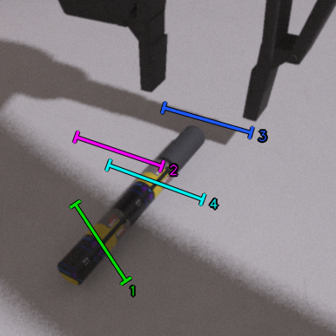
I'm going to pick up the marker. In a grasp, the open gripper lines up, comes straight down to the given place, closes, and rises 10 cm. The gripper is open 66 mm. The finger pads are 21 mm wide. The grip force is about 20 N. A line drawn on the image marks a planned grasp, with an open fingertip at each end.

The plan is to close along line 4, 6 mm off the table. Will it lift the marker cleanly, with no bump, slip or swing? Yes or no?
Yes
